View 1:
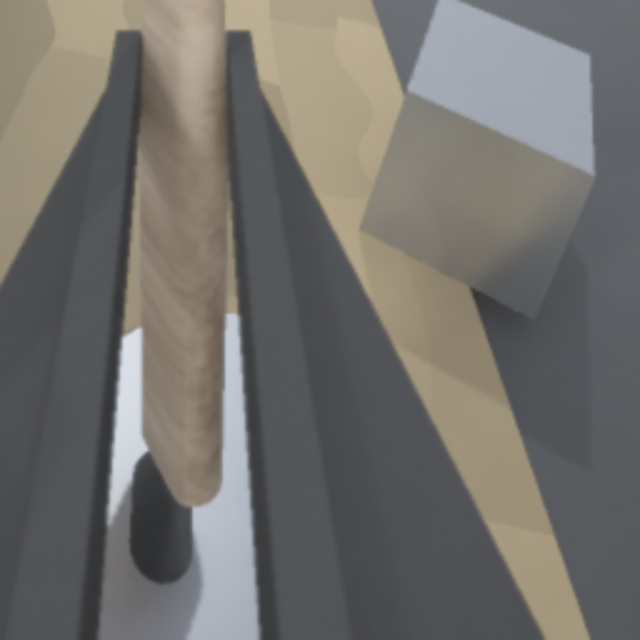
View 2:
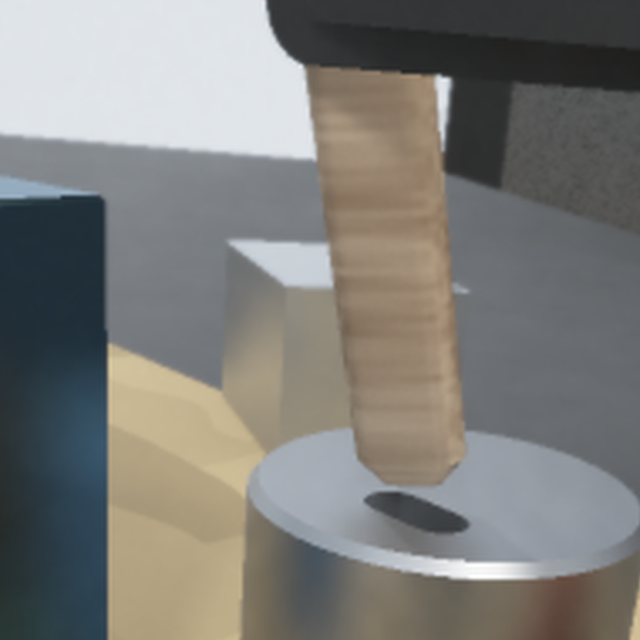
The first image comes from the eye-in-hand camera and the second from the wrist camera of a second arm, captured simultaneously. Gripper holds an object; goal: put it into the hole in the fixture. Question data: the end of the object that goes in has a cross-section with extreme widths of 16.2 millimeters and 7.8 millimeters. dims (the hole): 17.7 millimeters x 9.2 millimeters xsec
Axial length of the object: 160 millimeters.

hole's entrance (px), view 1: [161, 512]
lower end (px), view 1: [180, 474]
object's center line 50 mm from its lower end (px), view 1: [182, 177]
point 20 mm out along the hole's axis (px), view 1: [194, 408]
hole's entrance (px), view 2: [416, 511]
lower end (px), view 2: [413, 478]
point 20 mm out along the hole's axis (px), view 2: [430, 377]
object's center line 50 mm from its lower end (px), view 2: [375, 121]
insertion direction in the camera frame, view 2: [-0.10, 0.92, 0.37]
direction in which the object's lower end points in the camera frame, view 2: [0.08, 0.87, 0.49]
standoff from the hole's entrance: 3.8 mm
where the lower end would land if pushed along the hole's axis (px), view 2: [411, 503]
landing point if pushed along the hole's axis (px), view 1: [174, 493]
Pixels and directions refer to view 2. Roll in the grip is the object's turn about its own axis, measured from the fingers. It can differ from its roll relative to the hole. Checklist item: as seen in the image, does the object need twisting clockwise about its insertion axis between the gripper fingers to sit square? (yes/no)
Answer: Yes
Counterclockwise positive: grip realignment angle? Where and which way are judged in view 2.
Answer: -30°
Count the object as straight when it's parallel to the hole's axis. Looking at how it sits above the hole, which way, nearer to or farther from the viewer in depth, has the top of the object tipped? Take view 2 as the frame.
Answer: Toward the viewer
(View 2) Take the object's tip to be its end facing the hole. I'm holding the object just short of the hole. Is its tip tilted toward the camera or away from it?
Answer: Away from the camera.
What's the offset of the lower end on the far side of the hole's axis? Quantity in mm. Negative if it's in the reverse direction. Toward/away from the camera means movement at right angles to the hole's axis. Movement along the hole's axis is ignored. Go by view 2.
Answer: 3.3
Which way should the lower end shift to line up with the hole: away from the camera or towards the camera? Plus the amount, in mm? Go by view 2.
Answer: towards, 3.3 mm
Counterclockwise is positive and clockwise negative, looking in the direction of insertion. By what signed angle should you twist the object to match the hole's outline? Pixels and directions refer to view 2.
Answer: -29°
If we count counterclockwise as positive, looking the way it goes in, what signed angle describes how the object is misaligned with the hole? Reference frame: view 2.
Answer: 29°
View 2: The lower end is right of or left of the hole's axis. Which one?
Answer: left
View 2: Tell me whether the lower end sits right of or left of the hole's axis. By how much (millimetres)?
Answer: left, 0.8 mm
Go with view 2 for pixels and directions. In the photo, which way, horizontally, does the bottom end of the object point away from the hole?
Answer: Right
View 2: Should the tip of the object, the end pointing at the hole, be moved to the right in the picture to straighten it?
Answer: No
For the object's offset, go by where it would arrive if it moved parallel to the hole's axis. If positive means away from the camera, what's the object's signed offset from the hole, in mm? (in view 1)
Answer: +3.2 mm
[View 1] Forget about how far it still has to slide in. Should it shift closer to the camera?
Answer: Yes
